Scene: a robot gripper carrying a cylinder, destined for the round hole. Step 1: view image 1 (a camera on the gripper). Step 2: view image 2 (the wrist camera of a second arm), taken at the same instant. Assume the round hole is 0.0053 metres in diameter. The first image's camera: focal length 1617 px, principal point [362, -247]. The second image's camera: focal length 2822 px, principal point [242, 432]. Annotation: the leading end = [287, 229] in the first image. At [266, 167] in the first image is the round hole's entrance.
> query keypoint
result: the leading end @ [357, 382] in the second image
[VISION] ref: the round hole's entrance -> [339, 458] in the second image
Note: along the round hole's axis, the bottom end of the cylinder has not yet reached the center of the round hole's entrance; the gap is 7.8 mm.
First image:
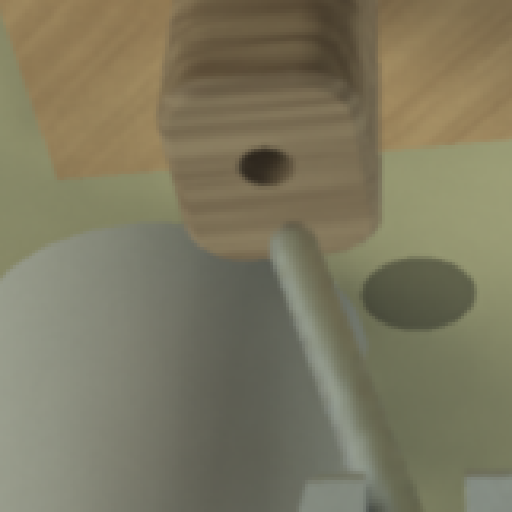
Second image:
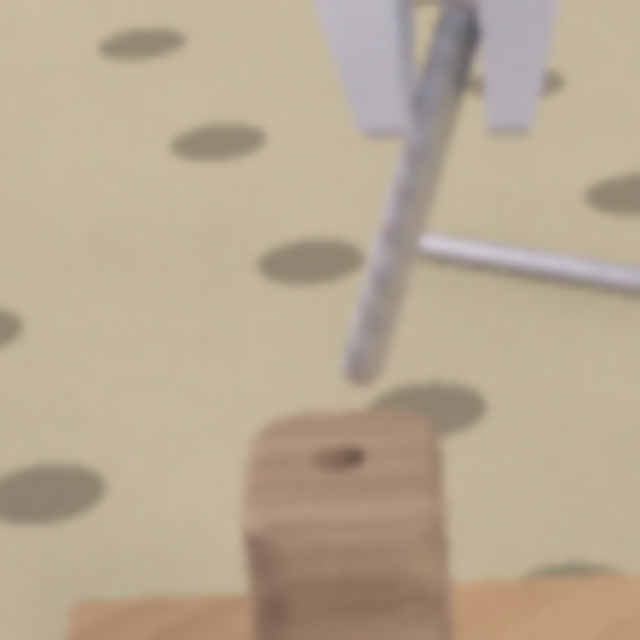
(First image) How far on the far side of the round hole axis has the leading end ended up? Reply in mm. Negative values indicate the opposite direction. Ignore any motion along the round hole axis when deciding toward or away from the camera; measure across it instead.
-1.0
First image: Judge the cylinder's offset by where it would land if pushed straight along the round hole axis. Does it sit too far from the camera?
No.
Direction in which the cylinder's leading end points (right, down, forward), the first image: [-0.32, -0.52, 0.79]
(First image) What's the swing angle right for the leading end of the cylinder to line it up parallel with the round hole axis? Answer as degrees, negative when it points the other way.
+18
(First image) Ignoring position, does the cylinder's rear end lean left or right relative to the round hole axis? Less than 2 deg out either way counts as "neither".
Right
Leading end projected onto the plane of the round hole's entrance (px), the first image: [290, 161]
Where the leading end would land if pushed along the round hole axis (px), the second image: [363, 454]
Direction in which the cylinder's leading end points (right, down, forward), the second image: [-0.22, 0.84, 0.50]
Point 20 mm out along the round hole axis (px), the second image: [322, 269]
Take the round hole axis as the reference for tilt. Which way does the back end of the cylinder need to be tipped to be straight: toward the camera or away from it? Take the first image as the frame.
The back end needs to be tipped away from the camera.
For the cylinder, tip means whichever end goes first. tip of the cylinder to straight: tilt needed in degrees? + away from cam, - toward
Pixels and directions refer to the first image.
-2°
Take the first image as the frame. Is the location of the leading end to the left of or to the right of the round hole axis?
Right
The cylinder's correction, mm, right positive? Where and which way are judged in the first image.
-2.2 mm
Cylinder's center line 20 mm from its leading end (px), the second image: [410, 196]
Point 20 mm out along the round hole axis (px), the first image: [255, 355]
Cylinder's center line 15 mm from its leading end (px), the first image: [340, 369]
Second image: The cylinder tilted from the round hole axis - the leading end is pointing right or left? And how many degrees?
18 deg left
